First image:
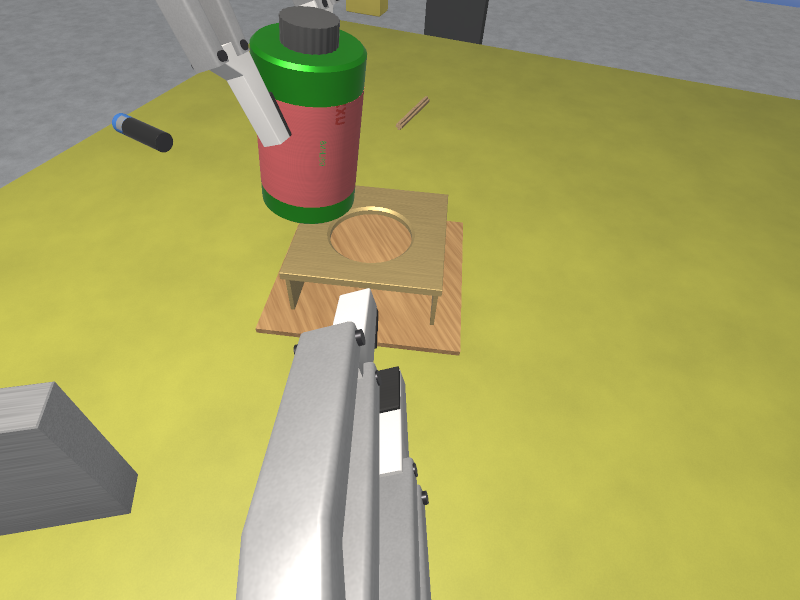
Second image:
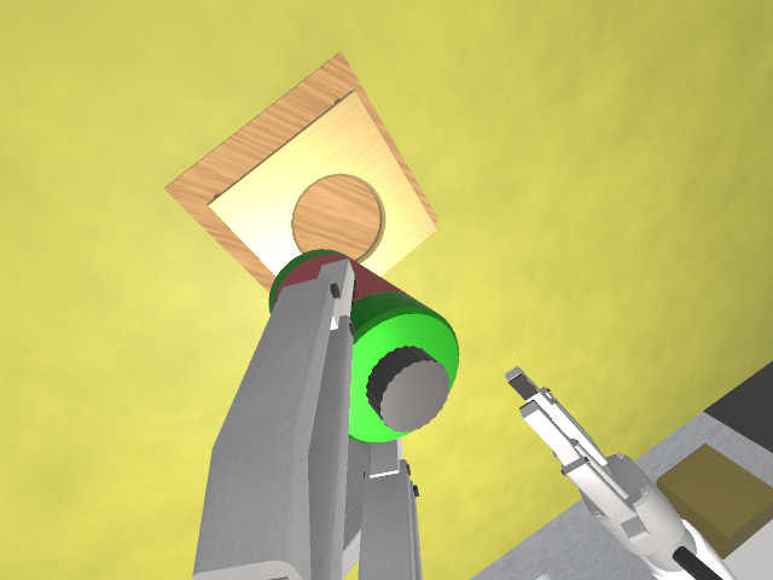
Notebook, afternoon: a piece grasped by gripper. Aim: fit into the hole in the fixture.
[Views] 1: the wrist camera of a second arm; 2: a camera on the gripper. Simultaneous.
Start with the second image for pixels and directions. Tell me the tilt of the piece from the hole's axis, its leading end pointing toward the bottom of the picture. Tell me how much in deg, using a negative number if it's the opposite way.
3
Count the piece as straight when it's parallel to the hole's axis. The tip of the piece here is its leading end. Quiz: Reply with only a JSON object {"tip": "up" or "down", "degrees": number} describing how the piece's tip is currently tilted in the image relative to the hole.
{"tip": "down", "degrees": 3}
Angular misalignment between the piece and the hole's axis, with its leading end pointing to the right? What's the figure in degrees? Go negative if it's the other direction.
-5
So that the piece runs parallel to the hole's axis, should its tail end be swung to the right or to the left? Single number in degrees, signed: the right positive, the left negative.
-5
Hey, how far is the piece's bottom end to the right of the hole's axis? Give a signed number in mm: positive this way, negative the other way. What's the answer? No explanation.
-25.6
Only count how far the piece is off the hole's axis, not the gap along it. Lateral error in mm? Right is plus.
-25.6 mm
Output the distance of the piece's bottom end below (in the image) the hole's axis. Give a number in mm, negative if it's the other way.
33.0
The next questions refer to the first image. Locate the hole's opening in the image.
(371, 232)
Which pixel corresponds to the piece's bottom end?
(309, 196)
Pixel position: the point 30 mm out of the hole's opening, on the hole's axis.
(371, 199)
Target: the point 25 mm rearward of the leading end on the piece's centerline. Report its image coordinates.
(309, 164)
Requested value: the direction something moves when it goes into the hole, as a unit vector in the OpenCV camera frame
[-0.05, 0.69, 0.72]
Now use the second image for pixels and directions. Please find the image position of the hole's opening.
(340, 224)
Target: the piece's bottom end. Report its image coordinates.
(319, 297)
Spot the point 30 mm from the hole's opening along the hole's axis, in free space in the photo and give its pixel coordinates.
(355, 235)
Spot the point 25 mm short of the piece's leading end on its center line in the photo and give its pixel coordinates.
(334, 312)
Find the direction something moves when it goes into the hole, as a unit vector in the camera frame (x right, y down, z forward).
[-0.38, -0.38, 0.84]
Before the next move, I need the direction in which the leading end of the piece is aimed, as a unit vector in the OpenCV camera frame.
[-0.46, -0.32, 0.83]
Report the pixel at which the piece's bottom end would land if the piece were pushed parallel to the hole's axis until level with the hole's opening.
(306, 276)
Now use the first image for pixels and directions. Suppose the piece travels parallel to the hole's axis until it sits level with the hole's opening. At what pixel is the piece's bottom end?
(314, 238)
